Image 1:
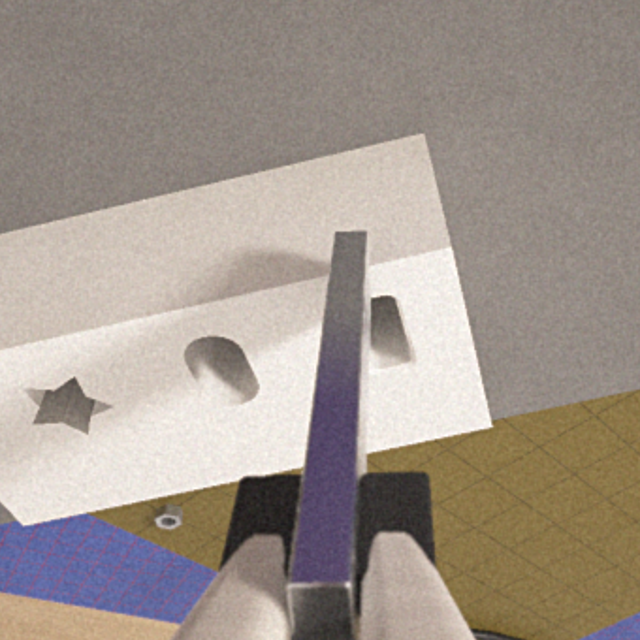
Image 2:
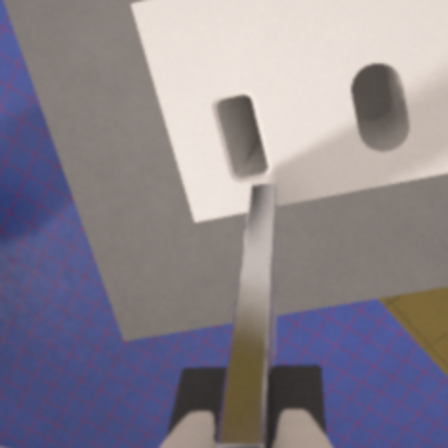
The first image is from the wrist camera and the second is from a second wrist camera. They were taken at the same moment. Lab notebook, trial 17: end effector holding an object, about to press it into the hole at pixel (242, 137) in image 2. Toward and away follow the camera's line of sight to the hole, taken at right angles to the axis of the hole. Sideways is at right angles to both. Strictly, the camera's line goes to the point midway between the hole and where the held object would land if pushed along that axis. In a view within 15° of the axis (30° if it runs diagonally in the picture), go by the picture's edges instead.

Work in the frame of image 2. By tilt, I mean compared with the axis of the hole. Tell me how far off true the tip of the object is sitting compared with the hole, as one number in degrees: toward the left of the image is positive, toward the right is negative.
8°

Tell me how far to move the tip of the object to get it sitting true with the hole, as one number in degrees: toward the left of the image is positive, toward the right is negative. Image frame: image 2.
-8°

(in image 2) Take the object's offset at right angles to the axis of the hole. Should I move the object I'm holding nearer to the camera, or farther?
I should move it nearer.

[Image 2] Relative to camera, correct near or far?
Near

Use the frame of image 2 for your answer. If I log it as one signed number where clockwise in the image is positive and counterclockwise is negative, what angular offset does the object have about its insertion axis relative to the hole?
12°

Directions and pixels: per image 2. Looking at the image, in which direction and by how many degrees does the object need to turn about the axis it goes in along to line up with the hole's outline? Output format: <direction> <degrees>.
counterclockwise 12

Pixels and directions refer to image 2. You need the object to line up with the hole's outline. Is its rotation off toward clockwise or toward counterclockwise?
It's off toward clockwise.

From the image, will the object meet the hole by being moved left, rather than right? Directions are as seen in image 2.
Yes

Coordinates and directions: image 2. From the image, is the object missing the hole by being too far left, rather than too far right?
No

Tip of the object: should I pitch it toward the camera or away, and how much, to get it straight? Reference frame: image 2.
Away, 7°

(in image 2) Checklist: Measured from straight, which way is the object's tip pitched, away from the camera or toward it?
The tip is pitched 7° toward the camera.
